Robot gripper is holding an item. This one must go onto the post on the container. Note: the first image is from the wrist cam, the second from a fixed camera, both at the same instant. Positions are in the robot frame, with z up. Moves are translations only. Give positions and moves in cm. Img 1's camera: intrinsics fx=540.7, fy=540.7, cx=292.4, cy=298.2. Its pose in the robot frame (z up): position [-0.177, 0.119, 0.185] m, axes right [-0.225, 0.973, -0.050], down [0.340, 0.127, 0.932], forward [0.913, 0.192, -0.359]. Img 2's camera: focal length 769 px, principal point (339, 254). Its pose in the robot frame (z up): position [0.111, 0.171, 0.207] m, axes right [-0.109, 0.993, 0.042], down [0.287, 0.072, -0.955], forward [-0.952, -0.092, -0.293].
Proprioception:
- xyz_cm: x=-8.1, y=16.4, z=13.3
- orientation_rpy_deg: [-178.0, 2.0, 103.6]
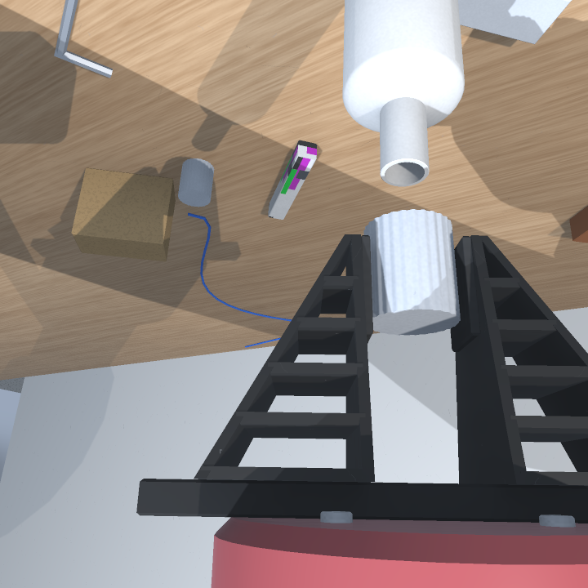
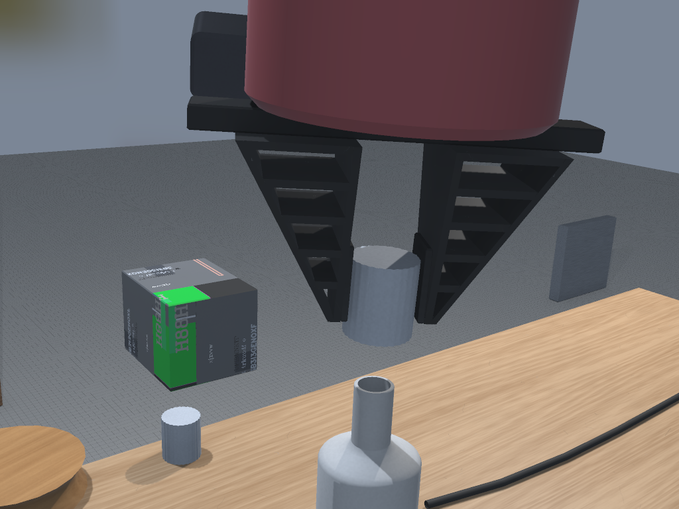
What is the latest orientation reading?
[-178.0, 2.0, 103.6]
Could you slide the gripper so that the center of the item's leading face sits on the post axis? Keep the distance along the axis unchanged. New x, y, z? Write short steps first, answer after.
Now at x=-8.1, y=16.4, z=13.3
Move by x=0.1, y=0.0, z=0.0
x: -8.1 + 0.1 = -8.0
y: 16.4 + 0.0 = 16.4
z: 13.3 + 0.0 = 13.3
Final answer: x=-8.0, y=16.4, z=13.3
